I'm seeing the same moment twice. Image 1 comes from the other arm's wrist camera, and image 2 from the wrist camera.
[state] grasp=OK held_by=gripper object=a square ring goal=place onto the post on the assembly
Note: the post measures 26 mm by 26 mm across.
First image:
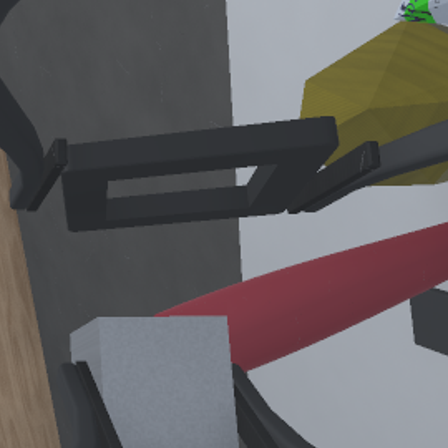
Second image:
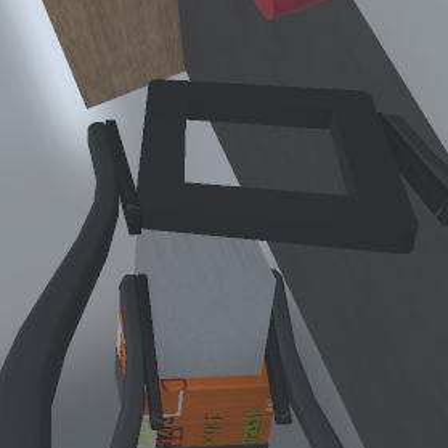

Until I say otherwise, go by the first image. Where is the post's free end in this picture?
[142, 325]
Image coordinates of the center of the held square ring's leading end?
[183, 195]
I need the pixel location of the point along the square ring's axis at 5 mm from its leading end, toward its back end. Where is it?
[180, 173]
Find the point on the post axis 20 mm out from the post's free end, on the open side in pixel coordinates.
[136, 236]
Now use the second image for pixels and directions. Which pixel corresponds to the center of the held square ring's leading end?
[261, 164]
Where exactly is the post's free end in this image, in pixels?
[202, 243]
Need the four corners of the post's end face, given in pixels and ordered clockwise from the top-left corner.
[138, 211], [241, 207], [276, 280], [159, 285]
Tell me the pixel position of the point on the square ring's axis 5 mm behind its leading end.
[263, 144]
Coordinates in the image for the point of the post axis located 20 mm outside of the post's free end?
[210, 173]
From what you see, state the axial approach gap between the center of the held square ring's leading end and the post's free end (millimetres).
27.3 mm
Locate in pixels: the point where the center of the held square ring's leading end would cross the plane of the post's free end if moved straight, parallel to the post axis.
[247, 264]
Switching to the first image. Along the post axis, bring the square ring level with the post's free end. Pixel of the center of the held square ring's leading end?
[193, 320]
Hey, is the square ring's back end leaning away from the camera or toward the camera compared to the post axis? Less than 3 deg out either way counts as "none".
none
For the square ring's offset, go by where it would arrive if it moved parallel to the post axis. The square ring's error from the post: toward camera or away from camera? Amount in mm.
Toward camera, 4.4 mm.
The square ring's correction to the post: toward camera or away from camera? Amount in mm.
Away from camera, 4.4 mm.
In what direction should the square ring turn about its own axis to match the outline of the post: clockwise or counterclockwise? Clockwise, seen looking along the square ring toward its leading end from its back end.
counterclockwise
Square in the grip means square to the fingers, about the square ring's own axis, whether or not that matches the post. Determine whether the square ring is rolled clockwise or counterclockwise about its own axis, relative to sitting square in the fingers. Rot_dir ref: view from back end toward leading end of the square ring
clockwise
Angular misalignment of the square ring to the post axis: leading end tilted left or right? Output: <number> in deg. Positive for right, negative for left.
1
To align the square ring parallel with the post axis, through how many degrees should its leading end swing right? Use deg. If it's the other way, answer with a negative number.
-1
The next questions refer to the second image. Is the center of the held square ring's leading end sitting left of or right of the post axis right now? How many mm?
right, 10.3 mm
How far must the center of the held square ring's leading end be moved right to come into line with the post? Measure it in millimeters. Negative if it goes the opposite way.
-10.3
